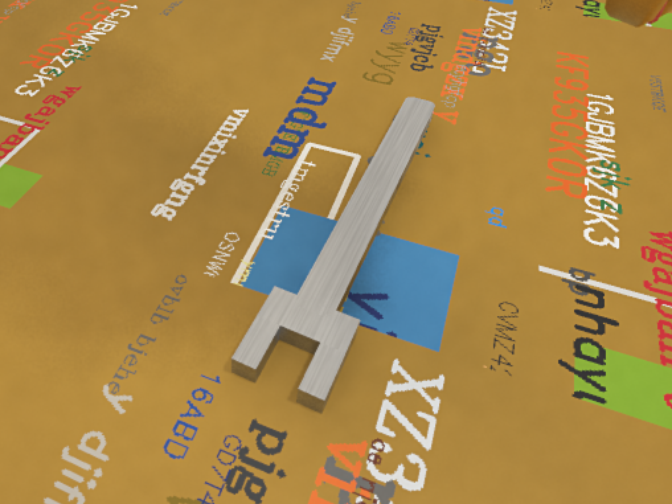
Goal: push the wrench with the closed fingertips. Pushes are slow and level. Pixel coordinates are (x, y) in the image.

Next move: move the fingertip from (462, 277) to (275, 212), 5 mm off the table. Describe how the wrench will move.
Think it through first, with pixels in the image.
In the image, it goes mostly left.
The center of mass is at (357, 227).
The push's line passes below the center of mass.
Pushing left, below the center of mass, turns it clockwise.
Answer: It slides, and turns clockwise by about 25° (seen from above).
